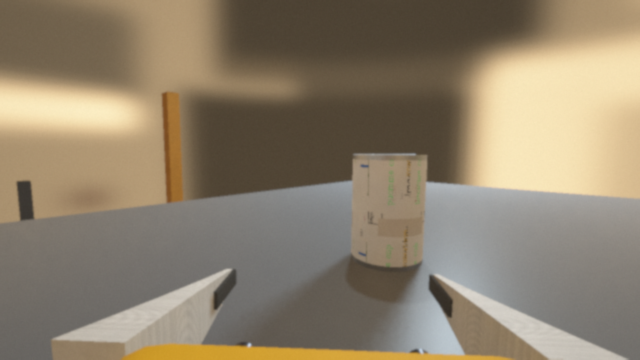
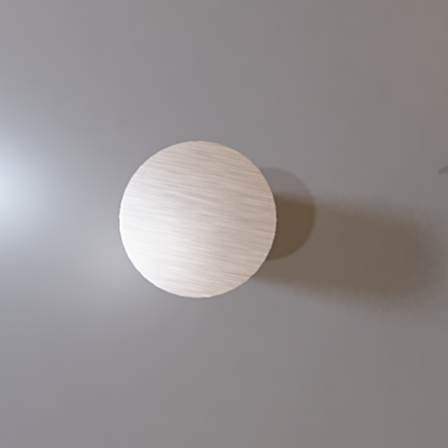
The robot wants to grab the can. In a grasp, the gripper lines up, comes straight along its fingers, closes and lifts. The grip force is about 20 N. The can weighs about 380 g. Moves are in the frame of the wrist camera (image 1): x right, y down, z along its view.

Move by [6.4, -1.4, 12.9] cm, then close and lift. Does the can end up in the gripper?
No.
